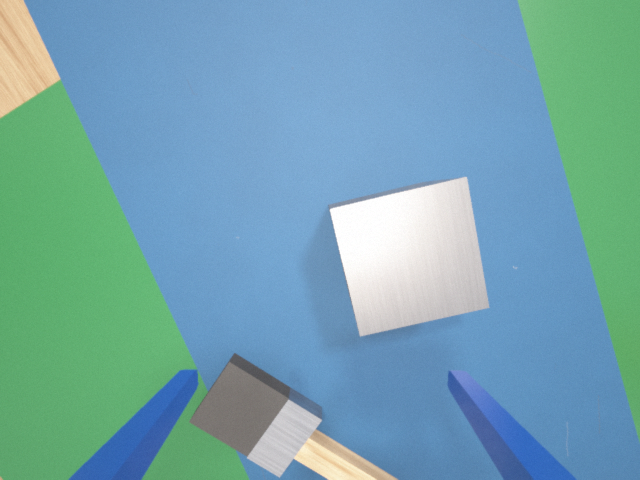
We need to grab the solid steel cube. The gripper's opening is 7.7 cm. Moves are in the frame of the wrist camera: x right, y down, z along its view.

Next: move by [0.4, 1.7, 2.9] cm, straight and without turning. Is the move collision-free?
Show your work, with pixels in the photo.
Path of the gripper's tip: [322, 377] to [332, 387]
Height above the table: 11.0 cm to 8.4 cm
Nothing is in the way.
Answer: Yes.
